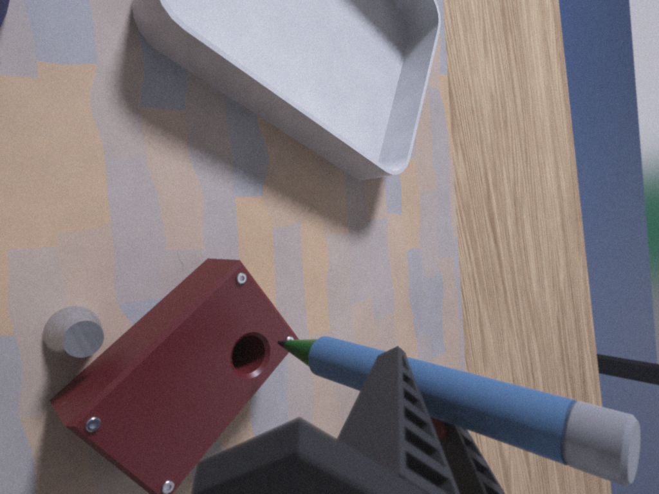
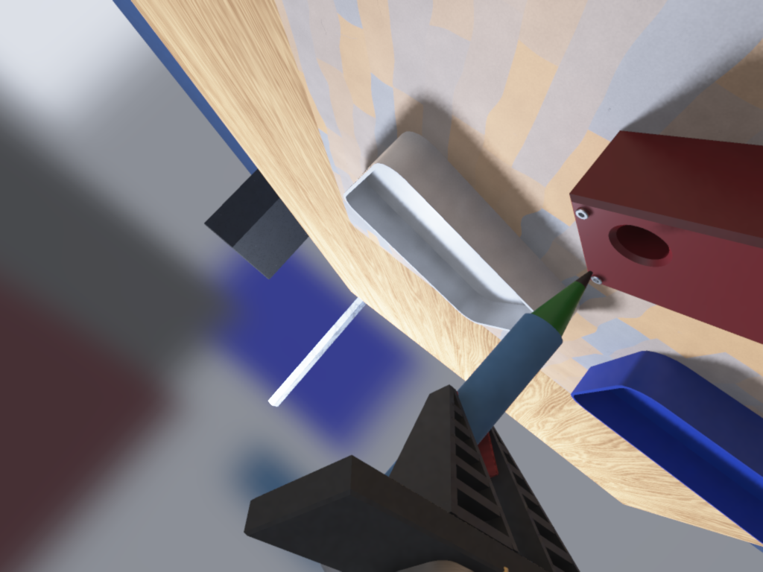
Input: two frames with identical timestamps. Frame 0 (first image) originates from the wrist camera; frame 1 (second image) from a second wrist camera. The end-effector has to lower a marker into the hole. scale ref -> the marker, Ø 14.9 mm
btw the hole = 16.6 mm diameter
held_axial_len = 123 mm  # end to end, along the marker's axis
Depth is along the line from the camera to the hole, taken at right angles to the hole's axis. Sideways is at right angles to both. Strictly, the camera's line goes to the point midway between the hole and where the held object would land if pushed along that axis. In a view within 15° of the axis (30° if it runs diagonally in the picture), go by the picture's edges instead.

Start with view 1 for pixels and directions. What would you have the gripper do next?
Tilt the marker's rear end 4 deg toward the viewer, pivoting on its leading end. Move the marker 8.7 mm toward the bottom of the picture and 1.9 mm toward the viewer. Then slide it straight in.
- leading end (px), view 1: [278, 342]
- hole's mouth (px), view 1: [250, 355]
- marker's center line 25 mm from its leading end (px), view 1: [319, 354]
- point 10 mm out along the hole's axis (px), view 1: [263, 359]
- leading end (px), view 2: [591, 272]
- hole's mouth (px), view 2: [638, 246]
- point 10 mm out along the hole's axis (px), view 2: [621, 269]
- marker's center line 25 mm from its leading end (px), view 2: [545, 325]
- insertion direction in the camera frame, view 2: [0.64, -0.75, 0.16]
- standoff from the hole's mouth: 13.6 mm
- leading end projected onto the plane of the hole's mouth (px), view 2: [613, 242]
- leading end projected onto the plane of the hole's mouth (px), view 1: [261, 337]
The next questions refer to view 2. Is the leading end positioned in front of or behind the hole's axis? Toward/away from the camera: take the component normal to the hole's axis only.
behind
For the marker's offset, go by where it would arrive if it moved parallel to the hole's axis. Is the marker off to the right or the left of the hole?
It's off to the left.
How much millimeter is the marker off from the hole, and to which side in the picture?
7.0 mm to the left
